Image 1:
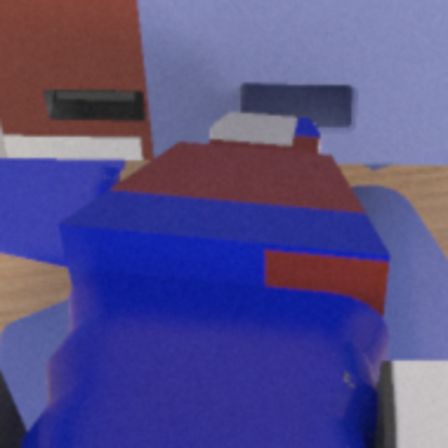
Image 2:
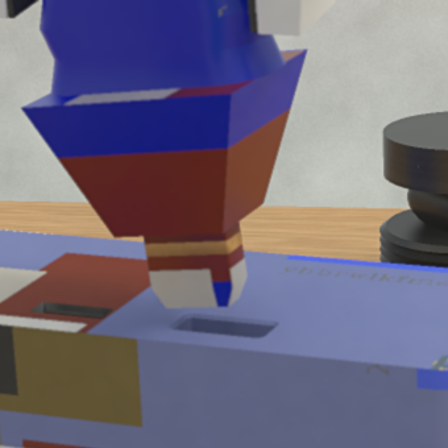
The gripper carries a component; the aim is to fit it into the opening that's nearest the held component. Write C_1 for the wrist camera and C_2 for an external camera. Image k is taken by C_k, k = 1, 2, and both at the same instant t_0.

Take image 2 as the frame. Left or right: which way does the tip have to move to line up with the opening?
Right
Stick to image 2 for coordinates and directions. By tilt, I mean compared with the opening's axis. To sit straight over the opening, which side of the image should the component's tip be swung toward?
Left
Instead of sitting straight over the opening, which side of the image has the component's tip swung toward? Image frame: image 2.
Right
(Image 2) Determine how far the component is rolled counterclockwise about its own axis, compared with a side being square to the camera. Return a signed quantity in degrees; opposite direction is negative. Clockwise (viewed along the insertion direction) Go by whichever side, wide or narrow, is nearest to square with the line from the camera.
-26
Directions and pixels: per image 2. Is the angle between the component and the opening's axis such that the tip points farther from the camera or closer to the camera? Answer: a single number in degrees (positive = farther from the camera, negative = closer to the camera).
-3
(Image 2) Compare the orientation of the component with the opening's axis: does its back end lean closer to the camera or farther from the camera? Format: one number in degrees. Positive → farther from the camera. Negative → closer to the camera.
3
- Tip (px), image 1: x=270, y=129
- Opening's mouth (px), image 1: x=295, y=108
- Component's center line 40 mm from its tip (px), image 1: x=218, y=387
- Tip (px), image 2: x=202, y=303
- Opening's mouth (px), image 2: x=223, y=325
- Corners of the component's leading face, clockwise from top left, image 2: x=165, y=308, x=177, y=299, x=239, y=297, x=228, y=306
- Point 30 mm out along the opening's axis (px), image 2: x=214, y=125
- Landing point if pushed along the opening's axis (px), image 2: x=203, y=324
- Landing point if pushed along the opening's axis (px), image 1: x=271, y=111
